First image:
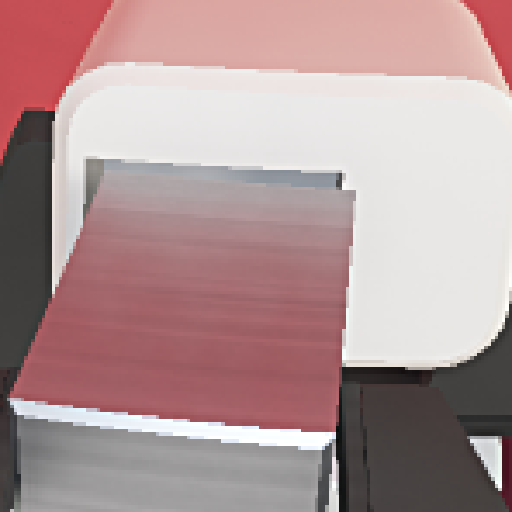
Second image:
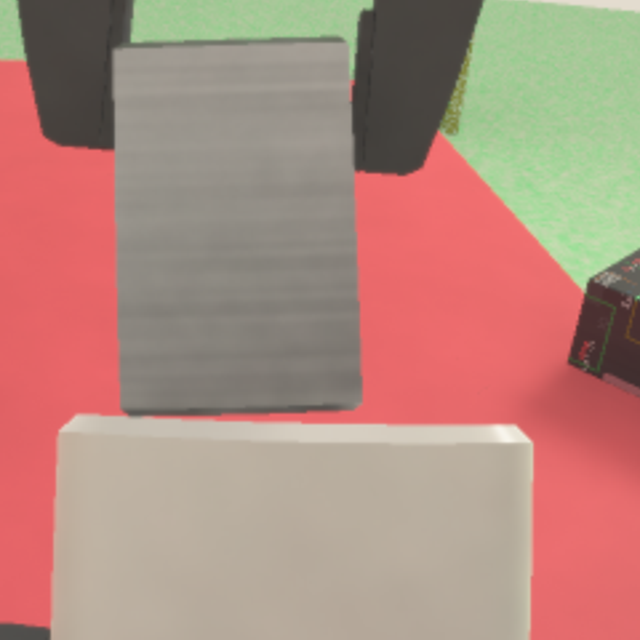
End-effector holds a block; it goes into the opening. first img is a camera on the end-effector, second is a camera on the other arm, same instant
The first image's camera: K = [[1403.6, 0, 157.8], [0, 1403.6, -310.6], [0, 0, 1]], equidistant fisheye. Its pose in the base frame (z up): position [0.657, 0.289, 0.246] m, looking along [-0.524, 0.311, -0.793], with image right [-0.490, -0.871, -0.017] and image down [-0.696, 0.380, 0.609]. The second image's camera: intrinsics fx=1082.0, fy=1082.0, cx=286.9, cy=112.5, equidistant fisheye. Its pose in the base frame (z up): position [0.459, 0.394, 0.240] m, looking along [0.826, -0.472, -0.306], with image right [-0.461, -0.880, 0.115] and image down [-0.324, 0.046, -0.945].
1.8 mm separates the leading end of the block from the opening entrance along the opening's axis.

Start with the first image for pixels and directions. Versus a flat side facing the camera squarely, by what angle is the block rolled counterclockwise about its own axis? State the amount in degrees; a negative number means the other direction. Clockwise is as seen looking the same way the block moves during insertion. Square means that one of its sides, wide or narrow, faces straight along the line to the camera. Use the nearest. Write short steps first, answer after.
Across its tip, its midline runs from (115, 233) to (342, 252)
Square to the camera, that would run from (117, 219) to (339, 266)
So it's rolled about 9° counterclockwise
Answer: +9

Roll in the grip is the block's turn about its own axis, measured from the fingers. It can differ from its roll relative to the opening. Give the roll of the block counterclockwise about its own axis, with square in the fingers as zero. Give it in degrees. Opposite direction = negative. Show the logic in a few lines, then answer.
Across its tip, its midline runs from (115, 233) to (342, 252)
Square in the fingers, that would run from (115, 231) to (342, 254)
So it's rolled about 1° counterclockwise
Answer: +1

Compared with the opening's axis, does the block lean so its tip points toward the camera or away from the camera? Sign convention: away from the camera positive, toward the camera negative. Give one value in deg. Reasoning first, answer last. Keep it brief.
Tip at (228, 244)
30 mm back along its center line: (183, 430)
If it were straight, that would be at (208, 392)
The difference has a component of 42.7 px away from the camera
At about 10.07 px/mm, that's 42.7 / 10.07 = 4.2 mm
Its rear end leans asin(4.2 / 30) = 8° that way, so its tip points toward the camera
Answer: -8

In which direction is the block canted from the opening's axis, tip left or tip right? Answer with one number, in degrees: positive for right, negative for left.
+3

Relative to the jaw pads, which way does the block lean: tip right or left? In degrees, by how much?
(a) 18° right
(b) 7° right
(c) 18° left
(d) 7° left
b

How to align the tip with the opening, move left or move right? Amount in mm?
Left, 1.8 mm

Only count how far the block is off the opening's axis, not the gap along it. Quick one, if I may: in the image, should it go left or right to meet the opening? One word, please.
left

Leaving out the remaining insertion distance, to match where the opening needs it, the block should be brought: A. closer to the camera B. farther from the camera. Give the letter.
B

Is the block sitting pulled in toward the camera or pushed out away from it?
Pulled in toward the camera, 1.0 mm.

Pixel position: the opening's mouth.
(210, 243)

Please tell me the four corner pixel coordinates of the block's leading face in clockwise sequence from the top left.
(115, 173), (347, 192), (337, 309), (115, 289)

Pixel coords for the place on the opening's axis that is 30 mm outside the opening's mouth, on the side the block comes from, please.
(186, 388)

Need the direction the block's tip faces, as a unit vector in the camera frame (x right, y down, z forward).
[0.16, -0.17, 0.97]

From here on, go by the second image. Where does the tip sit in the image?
(243, 407)

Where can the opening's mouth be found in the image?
(224, 423)

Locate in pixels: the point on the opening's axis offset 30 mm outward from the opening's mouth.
(234, 155)

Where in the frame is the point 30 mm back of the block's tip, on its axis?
(234, 134)

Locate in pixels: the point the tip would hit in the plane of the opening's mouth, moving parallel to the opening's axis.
(242, 424)

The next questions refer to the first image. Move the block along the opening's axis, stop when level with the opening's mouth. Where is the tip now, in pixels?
(229, 236)
